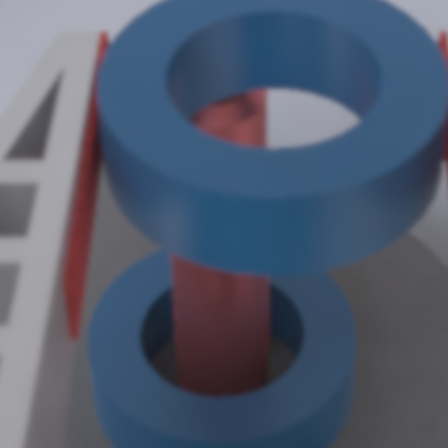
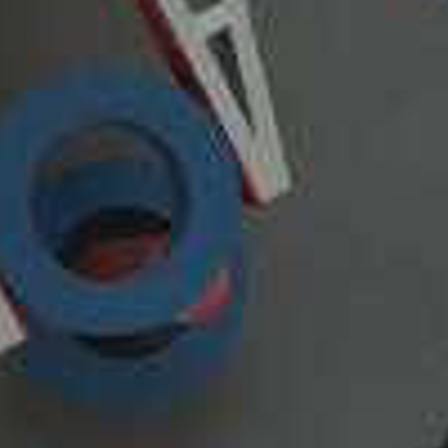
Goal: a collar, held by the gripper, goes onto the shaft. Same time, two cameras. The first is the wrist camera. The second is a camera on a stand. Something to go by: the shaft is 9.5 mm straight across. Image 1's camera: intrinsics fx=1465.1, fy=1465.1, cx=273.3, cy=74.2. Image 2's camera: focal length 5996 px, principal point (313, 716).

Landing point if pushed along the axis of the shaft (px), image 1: (273, 170)
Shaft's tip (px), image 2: (188, 276)
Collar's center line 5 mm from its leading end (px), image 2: (103, 201)
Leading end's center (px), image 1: (273, 154)
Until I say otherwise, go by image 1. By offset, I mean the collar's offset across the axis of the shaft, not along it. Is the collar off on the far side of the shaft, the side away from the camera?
No
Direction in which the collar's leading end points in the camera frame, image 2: [-0.23, -0.05, 0.97]
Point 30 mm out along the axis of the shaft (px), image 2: (251, 270)
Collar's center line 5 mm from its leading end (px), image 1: (273, 107)
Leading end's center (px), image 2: (94, 203)
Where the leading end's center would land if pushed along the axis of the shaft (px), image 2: (91, 203)
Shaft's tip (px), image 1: (213, 81)
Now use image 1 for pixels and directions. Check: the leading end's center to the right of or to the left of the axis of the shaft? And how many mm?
Right, 4.9 mm
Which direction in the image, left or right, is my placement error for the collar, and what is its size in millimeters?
Right, 4.9 mm
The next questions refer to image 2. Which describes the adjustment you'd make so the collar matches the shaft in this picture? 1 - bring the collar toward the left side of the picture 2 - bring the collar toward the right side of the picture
2
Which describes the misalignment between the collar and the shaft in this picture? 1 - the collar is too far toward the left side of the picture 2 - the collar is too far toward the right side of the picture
1
